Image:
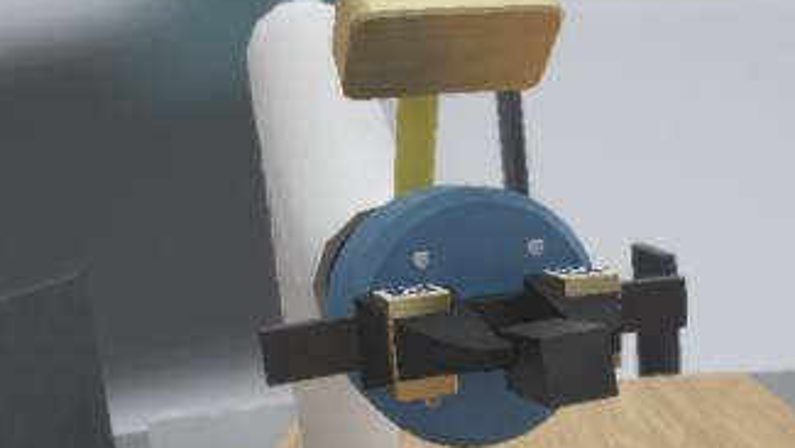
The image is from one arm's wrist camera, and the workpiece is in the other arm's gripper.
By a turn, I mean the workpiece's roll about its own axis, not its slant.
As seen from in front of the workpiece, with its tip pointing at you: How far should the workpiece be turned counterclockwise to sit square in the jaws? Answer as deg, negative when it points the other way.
-4
